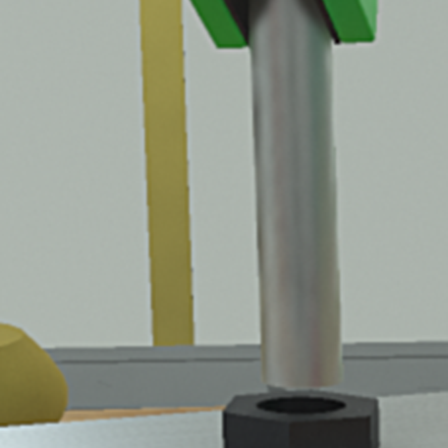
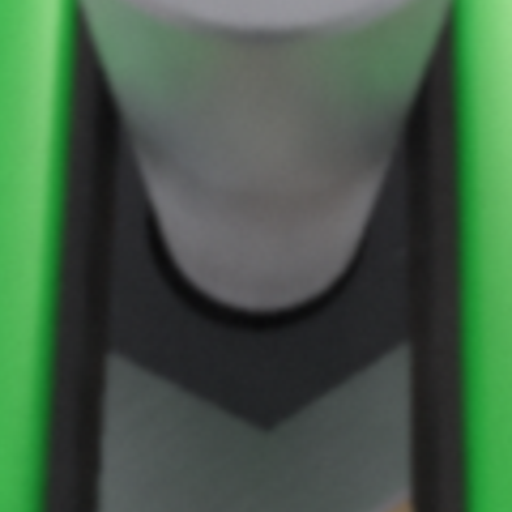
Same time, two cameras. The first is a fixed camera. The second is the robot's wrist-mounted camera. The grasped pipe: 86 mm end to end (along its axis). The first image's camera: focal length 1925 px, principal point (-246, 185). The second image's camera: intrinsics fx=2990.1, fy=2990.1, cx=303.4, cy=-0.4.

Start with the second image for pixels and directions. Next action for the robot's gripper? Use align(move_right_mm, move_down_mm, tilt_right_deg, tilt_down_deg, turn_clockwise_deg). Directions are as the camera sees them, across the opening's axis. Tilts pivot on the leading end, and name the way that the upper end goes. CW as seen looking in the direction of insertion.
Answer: align(-0.3, 0.3, 0, 0, 0)
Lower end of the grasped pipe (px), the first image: (302, 380)
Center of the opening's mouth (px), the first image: (300, 405)
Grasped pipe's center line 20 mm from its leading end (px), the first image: (296, 224)
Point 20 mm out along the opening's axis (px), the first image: (295, 248)
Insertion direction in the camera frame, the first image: [0.06, 1.00, 0.08]
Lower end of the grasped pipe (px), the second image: (262, 208)
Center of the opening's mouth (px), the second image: (257, 220)
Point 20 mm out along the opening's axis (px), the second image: (257, 177)
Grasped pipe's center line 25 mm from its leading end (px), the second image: (263, 149)
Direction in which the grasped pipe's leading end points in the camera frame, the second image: [-0.01, 0.16, 0.99]
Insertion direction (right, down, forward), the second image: [-0.02, 0.17, 0.99]
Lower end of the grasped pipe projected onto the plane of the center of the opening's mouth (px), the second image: (262, 214)
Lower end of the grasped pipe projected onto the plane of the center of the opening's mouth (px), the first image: (303, 404)
